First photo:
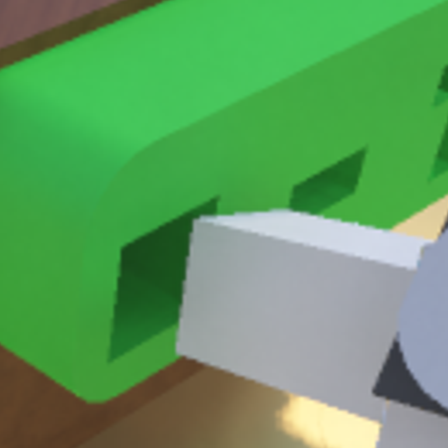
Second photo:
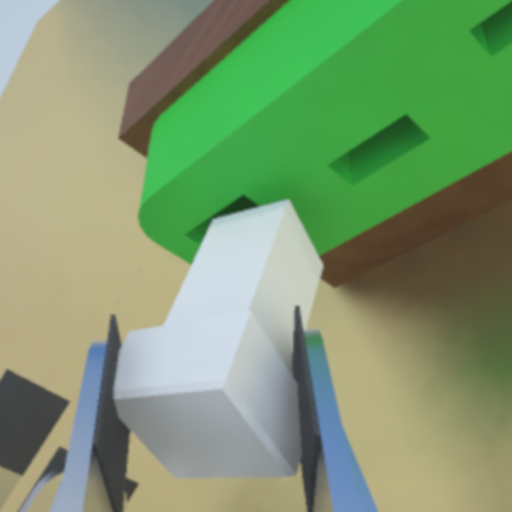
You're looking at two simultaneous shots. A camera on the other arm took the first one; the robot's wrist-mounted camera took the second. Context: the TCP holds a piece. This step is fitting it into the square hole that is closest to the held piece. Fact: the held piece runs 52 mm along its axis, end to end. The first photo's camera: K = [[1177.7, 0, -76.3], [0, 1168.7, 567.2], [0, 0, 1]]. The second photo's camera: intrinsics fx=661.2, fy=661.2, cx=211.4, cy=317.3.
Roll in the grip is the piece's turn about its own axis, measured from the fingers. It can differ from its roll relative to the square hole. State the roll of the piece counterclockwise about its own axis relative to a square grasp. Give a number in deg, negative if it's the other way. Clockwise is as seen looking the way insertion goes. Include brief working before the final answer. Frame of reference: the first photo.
Across its tip, its midline runs from x=220, y=344 to x=241, y=214
Square in the fingers, that would run from x=201, y=341 to x=259, y=219
So it's rolled about 27° counterclockwise
Answer: 27
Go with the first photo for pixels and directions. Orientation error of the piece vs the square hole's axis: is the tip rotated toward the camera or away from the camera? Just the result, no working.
Away
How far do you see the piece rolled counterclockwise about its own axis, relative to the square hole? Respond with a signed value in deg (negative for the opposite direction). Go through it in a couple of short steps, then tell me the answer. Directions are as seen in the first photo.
Across its tip, its midline runs from x=220, y=344 to x=241, y=214
Matched to the square hole, that would run from x=232, y=340 to x=228, y=217
So it's rolled about 16° clockwise
Answer: -16
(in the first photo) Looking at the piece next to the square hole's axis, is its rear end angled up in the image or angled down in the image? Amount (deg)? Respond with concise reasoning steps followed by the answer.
Tip at x=230, y=280
20 mm back along its center line: x=347, y=313
If it were straight, that would be at x=347, y=345
The difference has a component of 27.5 px up in the image
At about 8.05 px/mm, that's 27.5 / 8.05 = 3.4 mm
Its rear end leans asin(3.4 / 20) = 10° that way, so its tip points down in the image
Answer: Up, 10 degrees
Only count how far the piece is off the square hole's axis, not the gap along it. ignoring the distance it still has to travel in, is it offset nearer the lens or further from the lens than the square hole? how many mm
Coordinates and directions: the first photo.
further from the lens, 6.2 mm
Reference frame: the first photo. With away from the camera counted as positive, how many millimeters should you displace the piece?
-6.2 mm
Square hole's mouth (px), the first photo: x=162, y=281
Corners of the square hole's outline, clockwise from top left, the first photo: x=121, y=246, x=219, y=194, x=197, y=311, x=107, y=364
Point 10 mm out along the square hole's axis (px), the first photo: x=216, y=312
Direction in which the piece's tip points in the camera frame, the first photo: [-0.57, -0.39, 0.72]
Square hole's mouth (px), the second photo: x=243, y=236
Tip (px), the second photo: x=268, y=242
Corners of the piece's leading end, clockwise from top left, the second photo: x=213, y=219, x=288, y=199, x=323, y=265, x=250, y=280
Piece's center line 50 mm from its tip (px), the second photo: x=199, y=429
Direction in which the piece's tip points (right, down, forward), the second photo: [0.29, -0.71, 0.64]
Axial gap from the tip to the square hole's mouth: 6.0 mm
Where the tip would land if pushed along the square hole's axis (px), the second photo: x=268, y=221
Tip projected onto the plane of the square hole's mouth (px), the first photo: x=197, y=263
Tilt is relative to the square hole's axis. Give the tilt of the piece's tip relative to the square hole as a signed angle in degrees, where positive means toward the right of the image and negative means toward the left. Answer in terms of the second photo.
+13°
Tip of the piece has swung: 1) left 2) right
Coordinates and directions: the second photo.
2
